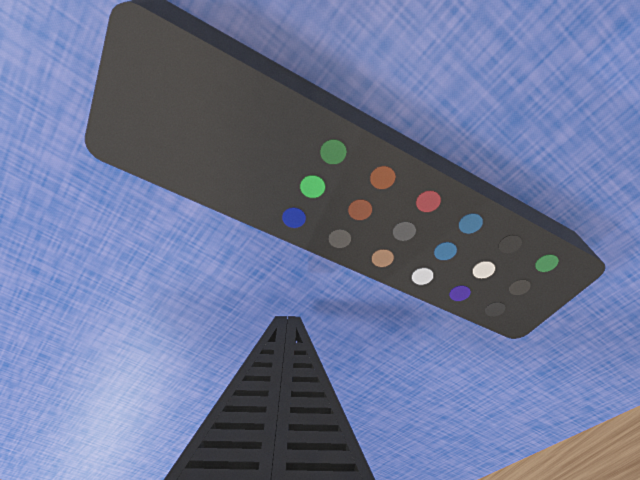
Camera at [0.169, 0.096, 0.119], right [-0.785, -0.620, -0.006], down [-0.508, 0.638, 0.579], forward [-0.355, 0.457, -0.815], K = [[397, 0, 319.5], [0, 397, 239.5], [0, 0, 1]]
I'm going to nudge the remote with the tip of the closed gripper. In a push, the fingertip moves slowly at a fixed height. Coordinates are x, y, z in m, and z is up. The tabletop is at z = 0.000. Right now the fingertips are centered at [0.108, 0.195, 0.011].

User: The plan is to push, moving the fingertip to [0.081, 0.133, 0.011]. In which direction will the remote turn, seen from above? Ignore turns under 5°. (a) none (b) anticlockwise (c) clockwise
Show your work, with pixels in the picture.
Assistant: The push goes from [287, 322] to [458, 258].
In the picture, it goes mostly right.
The center of mass is at [368, 200]. Projected to the push's height, it's at [369, 205].
The push's line passes below the center of mass.
Pushing right, below the center of mass, turns it counterclockwise.
Answer: b

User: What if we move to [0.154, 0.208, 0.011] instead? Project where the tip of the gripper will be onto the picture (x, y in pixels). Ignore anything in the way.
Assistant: [164, 286]

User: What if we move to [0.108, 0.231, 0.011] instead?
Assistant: [239, 367]

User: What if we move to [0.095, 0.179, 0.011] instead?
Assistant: [339, 314]
